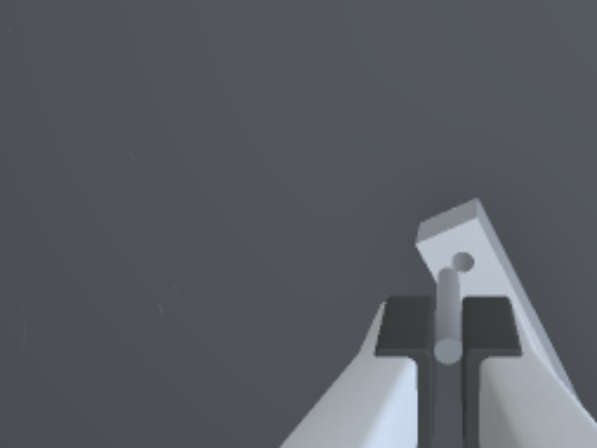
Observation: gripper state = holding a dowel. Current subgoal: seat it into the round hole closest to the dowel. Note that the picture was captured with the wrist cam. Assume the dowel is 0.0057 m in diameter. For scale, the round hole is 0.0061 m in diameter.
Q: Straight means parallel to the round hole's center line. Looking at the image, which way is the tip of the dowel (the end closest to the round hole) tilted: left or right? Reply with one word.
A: left

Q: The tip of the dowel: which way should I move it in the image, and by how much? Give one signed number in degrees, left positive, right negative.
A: -2°

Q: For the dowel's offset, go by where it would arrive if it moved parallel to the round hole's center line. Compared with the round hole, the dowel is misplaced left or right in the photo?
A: Left

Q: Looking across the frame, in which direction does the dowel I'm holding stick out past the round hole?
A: To the left.

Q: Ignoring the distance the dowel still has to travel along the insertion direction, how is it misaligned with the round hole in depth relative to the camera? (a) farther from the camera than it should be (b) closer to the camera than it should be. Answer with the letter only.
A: a

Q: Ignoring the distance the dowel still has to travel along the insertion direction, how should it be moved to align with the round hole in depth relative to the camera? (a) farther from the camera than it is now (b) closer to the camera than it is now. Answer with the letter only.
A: b

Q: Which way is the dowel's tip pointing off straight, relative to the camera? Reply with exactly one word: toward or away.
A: away

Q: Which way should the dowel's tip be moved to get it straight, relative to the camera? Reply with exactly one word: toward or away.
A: toward
